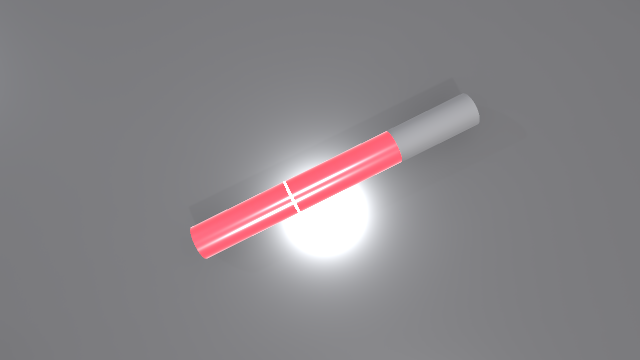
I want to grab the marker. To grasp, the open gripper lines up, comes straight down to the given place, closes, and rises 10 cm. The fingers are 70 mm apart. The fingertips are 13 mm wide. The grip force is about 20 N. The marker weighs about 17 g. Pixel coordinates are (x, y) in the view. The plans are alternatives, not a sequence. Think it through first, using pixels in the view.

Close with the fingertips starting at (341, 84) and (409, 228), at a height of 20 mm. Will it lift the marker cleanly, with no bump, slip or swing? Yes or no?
Way in: clear.
Between the pads: nothing. They close 4 mm short of it.
Answer: No

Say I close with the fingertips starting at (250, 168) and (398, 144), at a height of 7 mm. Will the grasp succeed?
Way in: a finger hits the marker at (421, 131).
Answer: No.

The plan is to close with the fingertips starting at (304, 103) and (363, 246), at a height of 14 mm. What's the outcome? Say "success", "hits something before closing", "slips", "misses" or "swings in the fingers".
Way in: clear.
The fingers overlap it by 2 mm from their tips.
They meet a corner or a slope.
That's too steep for friction to hold.
Answer: slips

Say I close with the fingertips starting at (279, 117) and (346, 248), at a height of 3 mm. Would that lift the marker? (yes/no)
Way in: clear.
The fingers overlap it by 13 mm from their tips.
Width at the pads: 15 mm
Once gripped, the pads press on it head-on.
Weight: about 17 g
Center of mass: (336, 174), 11 mm horizontally from the middle of where it's gripped
The pads can hold that.
Answer: yes

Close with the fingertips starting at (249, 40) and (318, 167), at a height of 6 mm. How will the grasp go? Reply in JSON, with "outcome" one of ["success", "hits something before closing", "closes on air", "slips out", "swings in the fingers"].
Way in: a finger hits the marker at (310, 186).
Answer: {"outcome": "hits something before closing"}

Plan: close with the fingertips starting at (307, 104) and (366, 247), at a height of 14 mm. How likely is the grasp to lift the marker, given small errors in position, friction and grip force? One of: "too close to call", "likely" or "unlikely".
Way in: clear.
The fingers overlap it by 2 mm from their tips.
They meet a corner or a slope.
That's too steep for friction to hold.
Answer: unlikely

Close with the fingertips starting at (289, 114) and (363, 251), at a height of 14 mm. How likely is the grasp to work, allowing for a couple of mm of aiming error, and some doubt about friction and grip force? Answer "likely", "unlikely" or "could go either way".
Way in: clear.
The fingers overlap it by 2 mm from their tips.
They meet a corner or a slope.
That's too steep for friction to hold.
Answer: unlikely
